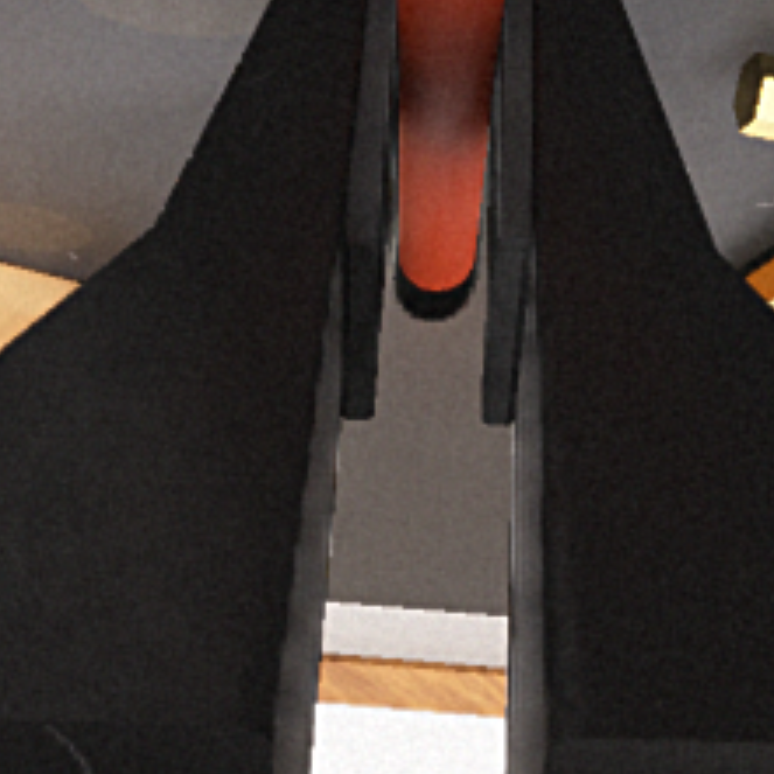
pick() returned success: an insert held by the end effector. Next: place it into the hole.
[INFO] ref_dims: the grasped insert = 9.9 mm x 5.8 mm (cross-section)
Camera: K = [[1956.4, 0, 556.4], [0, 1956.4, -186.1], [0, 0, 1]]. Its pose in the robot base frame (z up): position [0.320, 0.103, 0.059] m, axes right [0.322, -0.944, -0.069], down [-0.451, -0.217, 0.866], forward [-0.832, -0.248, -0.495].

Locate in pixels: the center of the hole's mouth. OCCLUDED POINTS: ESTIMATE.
(435, 253)
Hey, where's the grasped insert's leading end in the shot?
(438, 227)
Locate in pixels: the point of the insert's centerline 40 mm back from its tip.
(449, 19)
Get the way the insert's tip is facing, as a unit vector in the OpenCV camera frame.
[-0.07, 0.49, 0.87]
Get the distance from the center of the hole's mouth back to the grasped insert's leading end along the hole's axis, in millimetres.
2.0 mm
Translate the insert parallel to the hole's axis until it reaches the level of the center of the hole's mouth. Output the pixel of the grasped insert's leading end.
(437, 235)
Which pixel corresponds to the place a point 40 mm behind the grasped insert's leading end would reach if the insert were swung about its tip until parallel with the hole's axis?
(449, 19)
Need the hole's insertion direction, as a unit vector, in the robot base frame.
[-0.97, -0.26, 0.00]
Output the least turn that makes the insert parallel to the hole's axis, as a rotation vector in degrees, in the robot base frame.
[0, 0, 0]
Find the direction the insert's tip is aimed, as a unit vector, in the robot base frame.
[-0.97, -0.26, 0.00]
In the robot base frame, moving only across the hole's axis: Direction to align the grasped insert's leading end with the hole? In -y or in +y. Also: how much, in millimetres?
0.0 mm
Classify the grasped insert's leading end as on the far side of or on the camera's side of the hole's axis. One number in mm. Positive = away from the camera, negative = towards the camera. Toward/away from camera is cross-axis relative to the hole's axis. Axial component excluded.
1.4
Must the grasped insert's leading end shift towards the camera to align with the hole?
Yes
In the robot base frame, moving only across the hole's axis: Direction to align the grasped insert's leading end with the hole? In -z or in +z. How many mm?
+z, 1.4 mm
